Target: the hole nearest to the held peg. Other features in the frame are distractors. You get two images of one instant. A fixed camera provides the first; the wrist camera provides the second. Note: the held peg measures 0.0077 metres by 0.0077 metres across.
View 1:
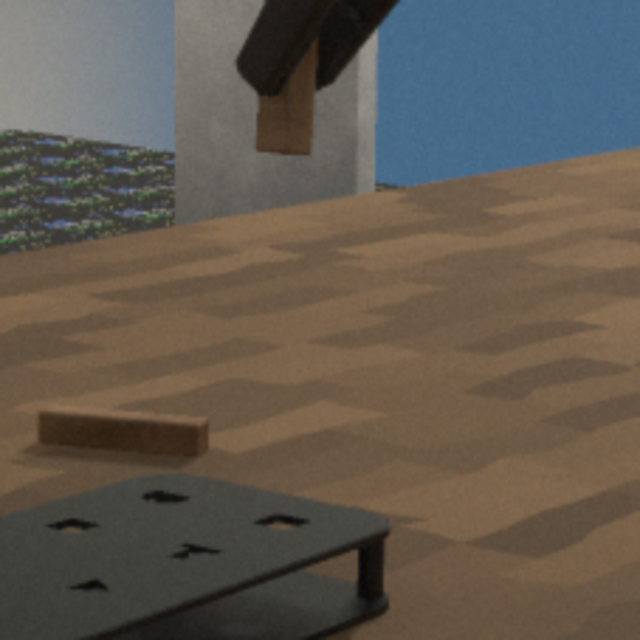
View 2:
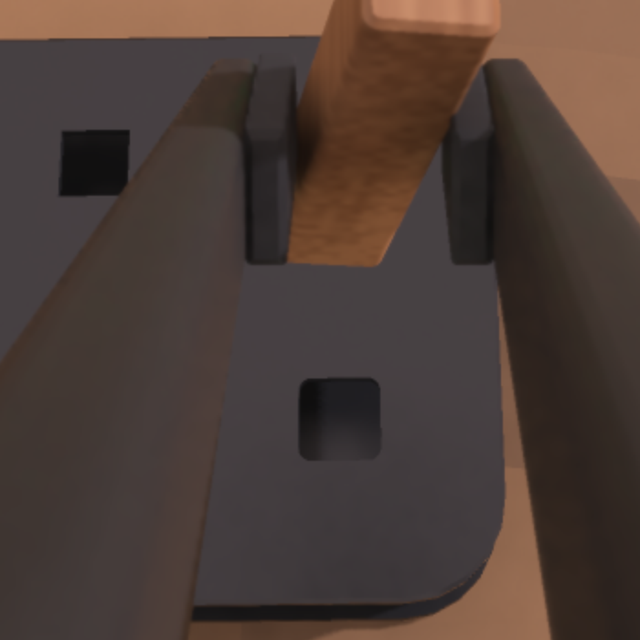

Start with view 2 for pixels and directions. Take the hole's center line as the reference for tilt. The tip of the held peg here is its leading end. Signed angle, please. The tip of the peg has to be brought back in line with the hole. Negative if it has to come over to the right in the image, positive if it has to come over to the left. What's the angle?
-10°

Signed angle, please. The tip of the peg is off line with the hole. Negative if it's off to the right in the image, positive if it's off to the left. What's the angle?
10°

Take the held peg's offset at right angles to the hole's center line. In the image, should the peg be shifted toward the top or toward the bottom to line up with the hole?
Toward the bottom

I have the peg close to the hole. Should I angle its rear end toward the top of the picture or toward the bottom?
Bottom

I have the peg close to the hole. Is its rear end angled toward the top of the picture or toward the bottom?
Top
